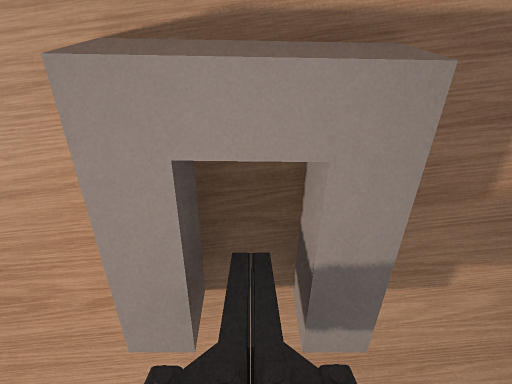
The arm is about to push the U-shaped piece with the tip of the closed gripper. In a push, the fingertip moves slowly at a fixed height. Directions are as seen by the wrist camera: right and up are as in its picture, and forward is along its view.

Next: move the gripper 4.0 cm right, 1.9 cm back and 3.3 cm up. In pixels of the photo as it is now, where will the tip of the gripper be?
(373, 190)

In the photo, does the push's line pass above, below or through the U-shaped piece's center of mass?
Below it

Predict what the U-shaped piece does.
It slides, and turns counterclockwise by about 25° (seen from above).
